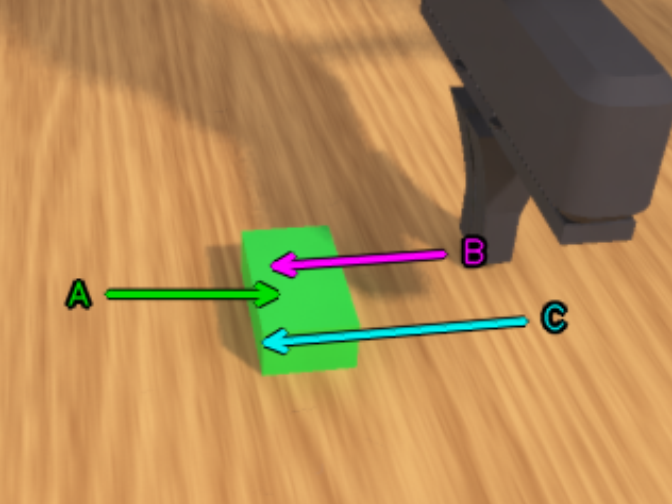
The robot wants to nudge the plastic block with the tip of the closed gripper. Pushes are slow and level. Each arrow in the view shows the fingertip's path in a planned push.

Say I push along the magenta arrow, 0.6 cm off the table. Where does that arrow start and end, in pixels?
From (442, 254) to (275, 266)

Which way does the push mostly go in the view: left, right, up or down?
left

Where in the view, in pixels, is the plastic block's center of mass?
(296, 296)

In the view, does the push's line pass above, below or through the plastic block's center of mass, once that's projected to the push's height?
Above it

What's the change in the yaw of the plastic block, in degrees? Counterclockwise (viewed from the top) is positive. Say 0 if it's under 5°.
39
